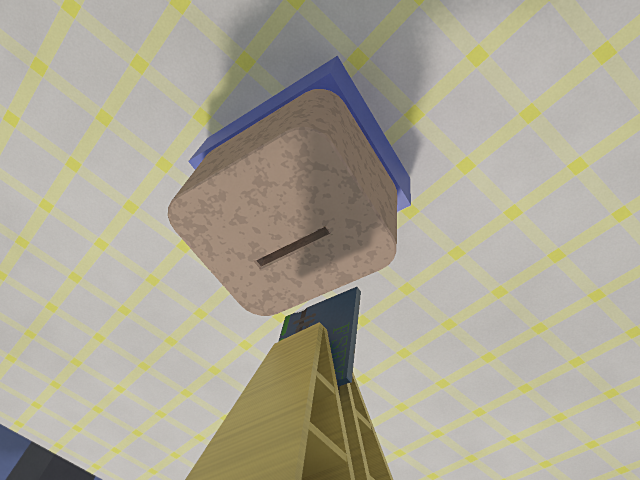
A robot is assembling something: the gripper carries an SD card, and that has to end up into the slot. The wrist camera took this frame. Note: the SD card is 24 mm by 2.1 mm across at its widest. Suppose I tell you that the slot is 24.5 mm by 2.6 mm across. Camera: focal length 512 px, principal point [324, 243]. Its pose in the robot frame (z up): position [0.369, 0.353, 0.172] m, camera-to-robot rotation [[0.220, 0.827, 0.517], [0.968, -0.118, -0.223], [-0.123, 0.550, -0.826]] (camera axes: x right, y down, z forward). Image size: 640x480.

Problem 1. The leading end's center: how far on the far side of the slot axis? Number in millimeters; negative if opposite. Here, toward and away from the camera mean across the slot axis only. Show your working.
Leading end at [322, 304], slot at [291, 248]
Gap along the axis ≈ 10.5 mm
Pushed straight in, it lands at [326, 281]
Its miss has a component of 23.1 px away from the camera
Scale that way ≈ 2.75 px/mm
Offset = 23.1 / 2.75 = 8.4 mm
So: +8.4
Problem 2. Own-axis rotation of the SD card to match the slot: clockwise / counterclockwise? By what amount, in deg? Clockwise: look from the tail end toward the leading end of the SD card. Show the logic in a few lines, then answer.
Across its leading end, its midline runs from [287, 318] to [359, 288]
Matched to the slot, that would run from [287, 318] to [359, 288]
So it's rolled about 0°
So: 0°
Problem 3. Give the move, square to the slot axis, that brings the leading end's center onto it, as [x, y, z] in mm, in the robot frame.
[-12.8, -7.4, 0.0]
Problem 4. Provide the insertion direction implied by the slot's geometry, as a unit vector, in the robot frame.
[0.00, 0.00, -1.00]
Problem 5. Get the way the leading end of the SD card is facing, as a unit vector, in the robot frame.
[0.00, 0.00, -1.00]
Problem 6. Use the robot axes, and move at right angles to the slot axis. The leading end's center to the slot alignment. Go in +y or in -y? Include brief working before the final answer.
Move right ≈ -12.2 mm, along [0.43, 0.91, 0.00]
Move away from the camera ≈ -8.4 mm, along [0.91, -0.43, 0.00]
y: -12.2 × 0.91 + -8.4 × -0.43 = -7.5 mm
So: -y
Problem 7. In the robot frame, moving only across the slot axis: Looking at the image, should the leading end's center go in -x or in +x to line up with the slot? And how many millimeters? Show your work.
Move right ≈ -12.2 mm, along [0.43, 0.91, 0.00]
Move away from the camera ≈ -8.4 mm, along [0.91, -0.43, 0.00]
x: -12.2 × 0.43 + -8.4 × 0.91 = -12.9 mm
So: -x, 12.9 mm
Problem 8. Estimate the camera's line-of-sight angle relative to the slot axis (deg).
36°
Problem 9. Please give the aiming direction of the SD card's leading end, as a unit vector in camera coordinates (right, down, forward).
[0.12, -0.55, 0.83]
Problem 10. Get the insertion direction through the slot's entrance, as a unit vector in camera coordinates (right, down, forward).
[0.12, -0.55, 0.83]
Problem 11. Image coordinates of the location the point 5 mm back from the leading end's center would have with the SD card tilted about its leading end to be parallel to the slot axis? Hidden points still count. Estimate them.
[319, 315]
